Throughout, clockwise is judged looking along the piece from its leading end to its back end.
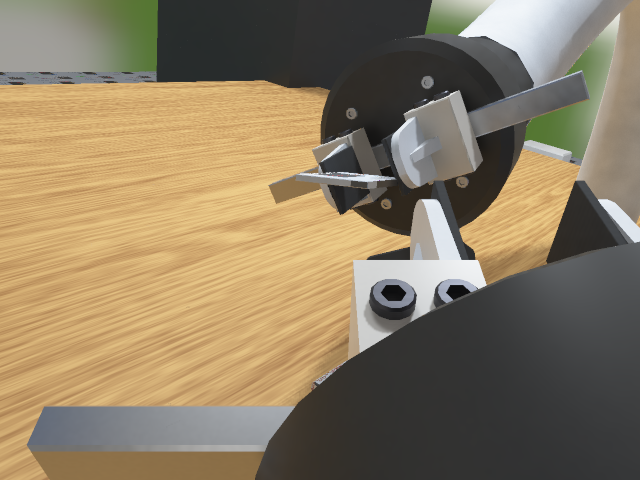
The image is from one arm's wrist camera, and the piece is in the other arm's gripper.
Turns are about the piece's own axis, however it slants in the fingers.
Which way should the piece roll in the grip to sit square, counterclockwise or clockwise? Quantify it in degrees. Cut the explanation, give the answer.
counterclockwise, 21.8°
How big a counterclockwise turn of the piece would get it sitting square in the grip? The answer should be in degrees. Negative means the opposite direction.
21.8
